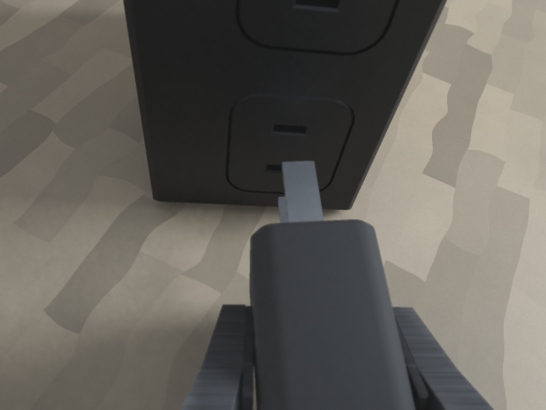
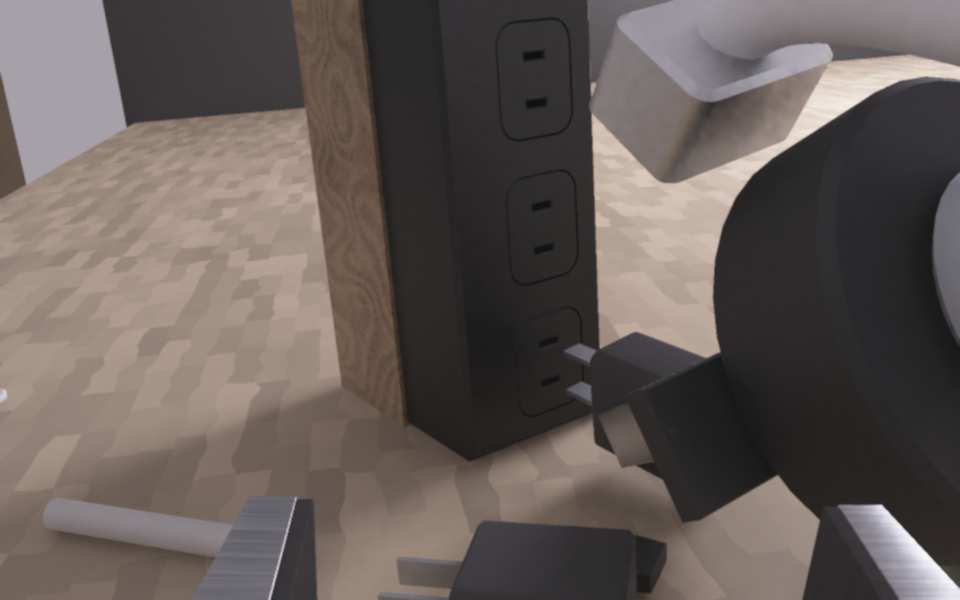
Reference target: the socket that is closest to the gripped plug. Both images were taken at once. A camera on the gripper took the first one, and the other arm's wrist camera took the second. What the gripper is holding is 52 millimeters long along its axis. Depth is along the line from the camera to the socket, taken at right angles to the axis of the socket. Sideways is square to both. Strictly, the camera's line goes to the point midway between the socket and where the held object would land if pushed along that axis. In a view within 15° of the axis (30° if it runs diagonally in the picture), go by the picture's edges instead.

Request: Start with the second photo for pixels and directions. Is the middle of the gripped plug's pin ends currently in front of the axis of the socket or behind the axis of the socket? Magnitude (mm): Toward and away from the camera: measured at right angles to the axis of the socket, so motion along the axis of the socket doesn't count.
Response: behind, 1 mm
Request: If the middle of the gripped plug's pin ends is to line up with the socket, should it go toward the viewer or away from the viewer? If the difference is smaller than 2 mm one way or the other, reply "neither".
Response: neither
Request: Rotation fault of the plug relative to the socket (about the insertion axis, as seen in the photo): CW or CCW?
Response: CCW
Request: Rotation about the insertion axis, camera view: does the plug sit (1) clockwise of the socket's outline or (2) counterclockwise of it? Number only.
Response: 2
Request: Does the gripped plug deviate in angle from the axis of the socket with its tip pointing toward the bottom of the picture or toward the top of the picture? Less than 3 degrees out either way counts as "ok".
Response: ok
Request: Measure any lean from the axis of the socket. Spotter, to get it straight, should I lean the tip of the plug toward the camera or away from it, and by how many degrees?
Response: Away from the camera, 4.7°
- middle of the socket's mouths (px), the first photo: (285, 150)
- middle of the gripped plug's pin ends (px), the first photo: (294, 180)
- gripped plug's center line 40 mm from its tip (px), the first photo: (321, 382)
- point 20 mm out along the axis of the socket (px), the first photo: (290, 229)
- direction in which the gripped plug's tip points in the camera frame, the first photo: [-0.08, -0.85, 0.52]
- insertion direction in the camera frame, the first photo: [-0.03, -0.82, 0.57]
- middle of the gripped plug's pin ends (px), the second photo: (571, 368)
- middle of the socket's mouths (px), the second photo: (550, 362)
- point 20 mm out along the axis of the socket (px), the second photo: (594, 381)
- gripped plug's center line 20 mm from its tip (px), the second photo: (621, 390)
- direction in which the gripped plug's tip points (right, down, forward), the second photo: [-0.62, -0.26, 0.74]
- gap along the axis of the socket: 8 mm
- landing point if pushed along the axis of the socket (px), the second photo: (554, 360)
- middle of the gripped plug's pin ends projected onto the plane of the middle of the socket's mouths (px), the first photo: (292, 151)
